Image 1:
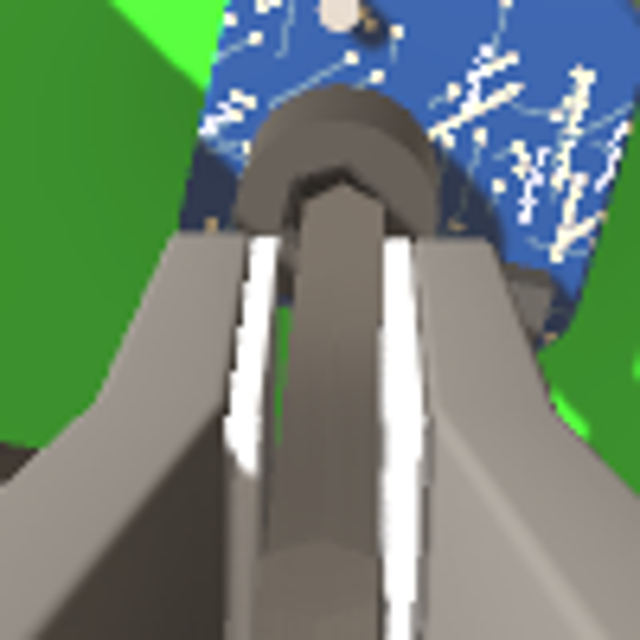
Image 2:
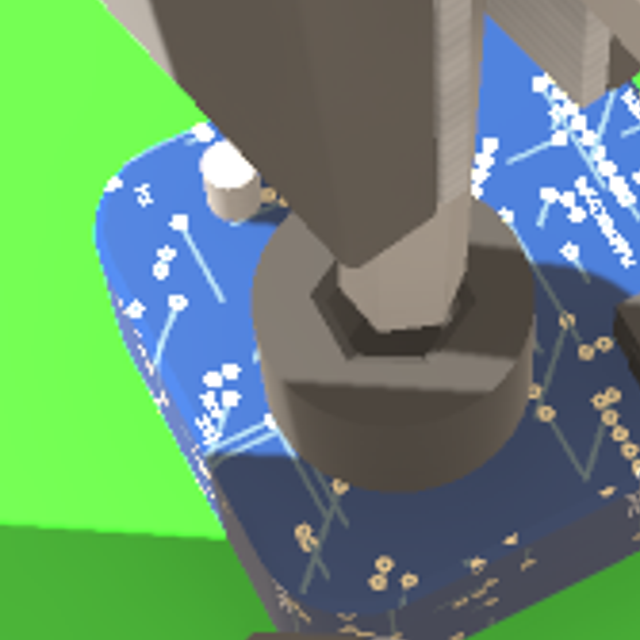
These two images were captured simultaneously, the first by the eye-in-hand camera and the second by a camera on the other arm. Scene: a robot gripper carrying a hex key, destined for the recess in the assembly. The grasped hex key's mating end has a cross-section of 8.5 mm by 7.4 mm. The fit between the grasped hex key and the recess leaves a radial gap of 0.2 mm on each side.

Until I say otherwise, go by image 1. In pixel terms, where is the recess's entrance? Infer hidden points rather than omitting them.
[335, 217]
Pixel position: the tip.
[343, 223]
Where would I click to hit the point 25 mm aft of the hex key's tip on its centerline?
[335, 351]
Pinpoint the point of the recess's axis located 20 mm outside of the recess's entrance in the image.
[323, 306]
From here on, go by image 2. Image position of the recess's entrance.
[393, 297]
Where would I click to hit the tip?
[402, 281]
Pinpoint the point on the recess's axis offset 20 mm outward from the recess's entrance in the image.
[382, 150]
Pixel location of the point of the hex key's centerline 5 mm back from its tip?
[403, 248]
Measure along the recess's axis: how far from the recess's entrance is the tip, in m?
0.0014 m
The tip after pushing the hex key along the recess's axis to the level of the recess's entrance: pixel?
[402, 291]
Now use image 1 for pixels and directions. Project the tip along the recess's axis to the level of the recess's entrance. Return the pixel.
[344, 218]
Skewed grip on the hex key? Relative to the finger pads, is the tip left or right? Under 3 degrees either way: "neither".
neither
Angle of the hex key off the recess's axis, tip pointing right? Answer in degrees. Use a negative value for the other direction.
-1.5
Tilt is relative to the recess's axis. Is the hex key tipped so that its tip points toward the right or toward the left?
Its tip points toward the left.
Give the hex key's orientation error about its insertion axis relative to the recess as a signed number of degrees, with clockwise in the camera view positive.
-11.5°
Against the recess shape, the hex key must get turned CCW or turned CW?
CW
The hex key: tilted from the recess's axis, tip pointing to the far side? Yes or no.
No
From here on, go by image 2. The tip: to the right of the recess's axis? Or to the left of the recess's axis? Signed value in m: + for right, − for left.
0.0007
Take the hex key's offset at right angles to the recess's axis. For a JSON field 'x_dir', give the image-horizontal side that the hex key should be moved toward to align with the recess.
left
